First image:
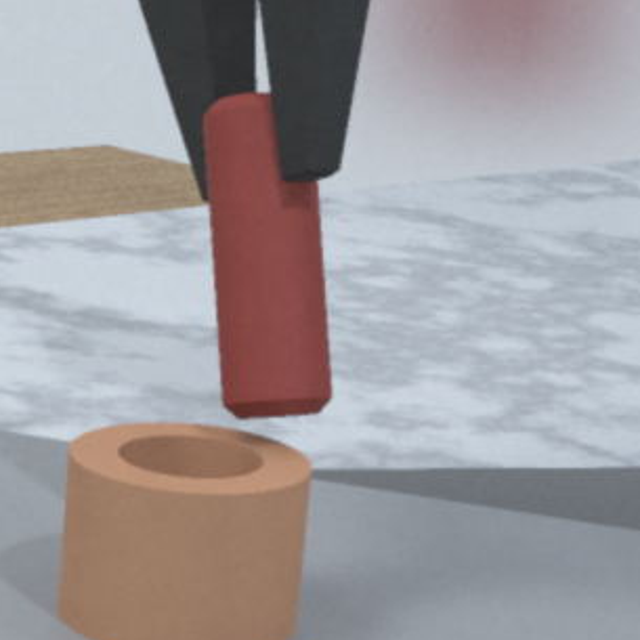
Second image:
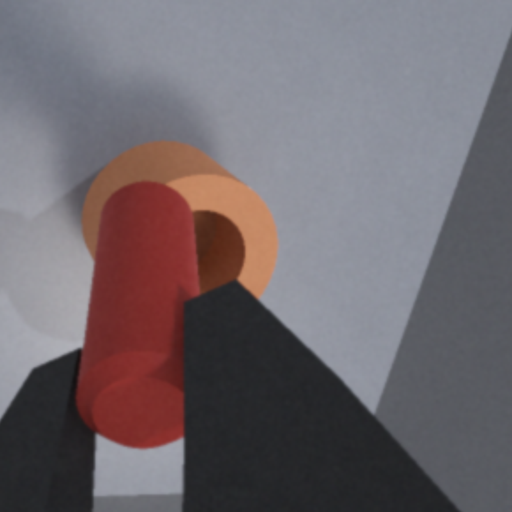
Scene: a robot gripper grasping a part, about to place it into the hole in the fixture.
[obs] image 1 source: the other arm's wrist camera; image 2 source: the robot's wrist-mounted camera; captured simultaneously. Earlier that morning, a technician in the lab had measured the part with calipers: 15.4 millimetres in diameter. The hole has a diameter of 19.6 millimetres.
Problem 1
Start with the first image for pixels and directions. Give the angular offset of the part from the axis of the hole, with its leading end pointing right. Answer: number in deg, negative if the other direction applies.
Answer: 9
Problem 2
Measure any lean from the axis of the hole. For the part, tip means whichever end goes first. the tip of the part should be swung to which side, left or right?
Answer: left
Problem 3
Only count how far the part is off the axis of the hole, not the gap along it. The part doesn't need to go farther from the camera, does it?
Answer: No, it doesn't.
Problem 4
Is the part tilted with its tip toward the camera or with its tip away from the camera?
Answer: It's tilted 17° with its tip toward the camera.
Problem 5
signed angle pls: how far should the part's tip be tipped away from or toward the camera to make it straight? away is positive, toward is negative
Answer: +17°
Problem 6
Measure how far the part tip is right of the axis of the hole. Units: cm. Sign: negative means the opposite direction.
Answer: 1.14
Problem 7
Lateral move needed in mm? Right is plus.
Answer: -11.4 mm
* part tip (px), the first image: (278, 416)
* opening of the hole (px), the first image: (190, 456)
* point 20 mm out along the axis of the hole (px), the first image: (202, 311)
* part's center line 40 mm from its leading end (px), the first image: (259, 128)
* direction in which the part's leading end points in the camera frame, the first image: [0.07, 1.00, -0.03]
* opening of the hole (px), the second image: (195, 260)
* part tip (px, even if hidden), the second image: (146, 216)
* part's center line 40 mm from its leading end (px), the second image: (142, 388)
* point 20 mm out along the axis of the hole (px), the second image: (239, 313)
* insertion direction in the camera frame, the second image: [-0.28, -0.35, 0.90]
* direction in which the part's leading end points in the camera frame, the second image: [0.02, -0.51, 0.86]
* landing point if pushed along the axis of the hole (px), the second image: (140, 208)
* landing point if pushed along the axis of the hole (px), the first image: (275, 443)
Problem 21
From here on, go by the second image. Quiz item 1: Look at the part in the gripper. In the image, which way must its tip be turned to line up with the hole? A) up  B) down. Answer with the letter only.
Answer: B
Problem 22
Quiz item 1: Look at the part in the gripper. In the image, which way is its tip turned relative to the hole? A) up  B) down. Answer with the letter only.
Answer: A
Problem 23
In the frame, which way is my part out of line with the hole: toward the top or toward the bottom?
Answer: top
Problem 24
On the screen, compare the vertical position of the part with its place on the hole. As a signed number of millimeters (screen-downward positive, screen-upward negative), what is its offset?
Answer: -11.2 mm
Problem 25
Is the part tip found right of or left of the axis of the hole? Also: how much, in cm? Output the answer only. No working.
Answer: left, 1.04 cm
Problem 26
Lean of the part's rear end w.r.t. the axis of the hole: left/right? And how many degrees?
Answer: left, 17°
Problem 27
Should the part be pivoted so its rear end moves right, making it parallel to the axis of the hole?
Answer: yes
